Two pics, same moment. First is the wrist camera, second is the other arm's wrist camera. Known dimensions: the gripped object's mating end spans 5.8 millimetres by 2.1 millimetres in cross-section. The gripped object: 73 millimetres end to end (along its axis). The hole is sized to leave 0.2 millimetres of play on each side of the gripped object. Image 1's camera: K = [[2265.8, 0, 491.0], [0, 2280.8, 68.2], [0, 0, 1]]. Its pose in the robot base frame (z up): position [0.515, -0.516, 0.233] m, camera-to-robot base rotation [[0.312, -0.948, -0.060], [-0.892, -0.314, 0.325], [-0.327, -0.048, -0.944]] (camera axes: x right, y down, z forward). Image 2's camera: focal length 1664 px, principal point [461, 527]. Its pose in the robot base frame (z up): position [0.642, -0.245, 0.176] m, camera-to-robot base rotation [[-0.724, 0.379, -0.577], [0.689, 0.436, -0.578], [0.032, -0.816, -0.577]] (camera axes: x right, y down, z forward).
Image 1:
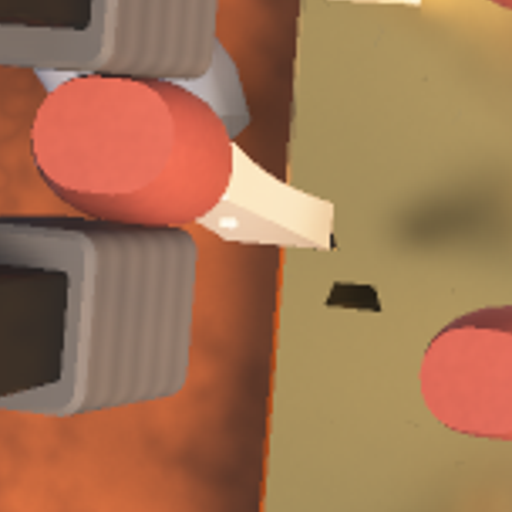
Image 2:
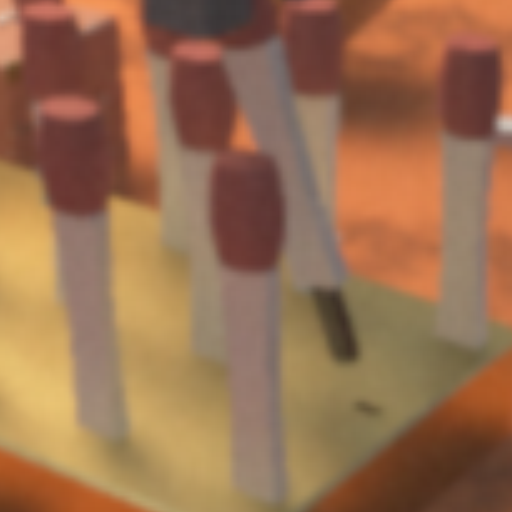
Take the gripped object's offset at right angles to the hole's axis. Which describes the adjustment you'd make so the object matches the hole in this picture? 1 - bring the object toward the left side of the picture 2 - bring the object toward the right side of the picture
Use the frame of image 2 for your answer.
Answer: 2
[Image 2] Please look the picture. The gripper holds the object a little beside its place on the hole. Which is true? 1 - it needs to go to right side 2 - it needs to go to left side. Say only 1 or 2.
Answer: 1
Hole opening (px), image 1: [353, 296]
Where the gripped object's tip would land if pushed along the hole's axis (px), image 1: [361, 235]
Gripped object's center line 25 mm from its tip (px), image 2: [306, 230]
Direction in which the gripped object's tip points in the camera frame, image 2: [0.22, 0.80, 0.56]
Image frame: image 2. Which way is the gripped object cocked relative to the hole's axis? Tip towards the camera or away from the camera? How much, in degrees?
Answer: 1° towards
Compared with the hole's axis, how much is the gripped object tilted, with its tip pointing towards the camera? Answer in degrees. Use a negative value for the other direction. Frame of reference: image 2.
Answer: 1
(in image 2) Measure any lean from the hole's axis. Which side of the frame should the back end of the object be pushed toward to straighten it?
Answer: Right
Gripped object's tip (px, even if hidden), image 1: [312, 237]
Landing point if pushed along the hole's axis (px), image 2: [346, 422]
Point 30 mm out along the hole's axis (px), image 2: [367, 255]
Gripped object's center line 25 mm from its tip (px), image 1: [258, 211]
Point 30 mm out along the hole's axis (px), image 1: [222, 312]
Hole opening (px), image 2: [367, 408]
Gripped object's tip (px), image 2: [345, 361]
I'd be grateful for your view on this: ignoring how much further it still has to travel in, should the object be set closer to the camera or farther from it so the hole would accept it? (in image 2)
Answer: farther
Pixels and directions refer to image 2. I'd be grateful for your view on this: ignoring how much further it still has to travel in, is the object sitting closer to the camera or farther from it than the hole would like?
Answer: closer
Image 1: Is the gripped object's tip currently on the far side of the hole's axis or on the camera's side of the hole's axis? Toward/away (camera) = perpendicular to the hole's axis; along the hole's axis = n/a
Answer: Camera's side
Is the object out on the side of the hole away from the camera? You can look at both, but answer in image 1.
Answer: No
